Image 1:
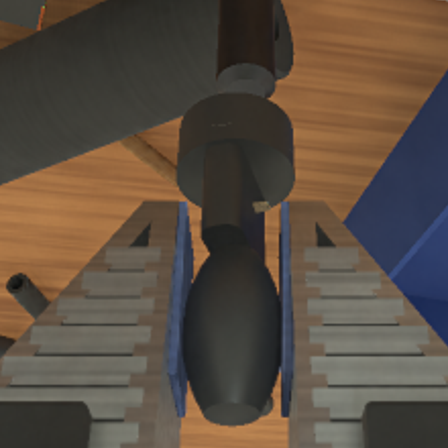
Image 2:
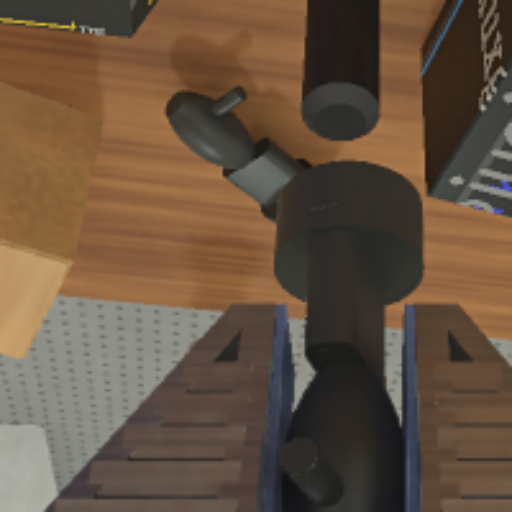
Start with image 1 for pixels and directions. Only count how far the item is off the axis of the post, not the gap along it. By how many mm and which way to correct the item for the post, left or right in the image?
1 mm right
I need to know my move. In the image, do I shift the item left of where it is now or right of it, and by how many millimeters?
Right of it, 1 mm
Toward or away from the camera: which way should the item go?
Away from the camera
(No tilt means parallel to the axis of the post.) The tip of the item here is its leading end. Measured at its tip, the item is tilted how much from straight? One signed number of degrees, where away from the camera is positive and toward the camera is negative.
+3°
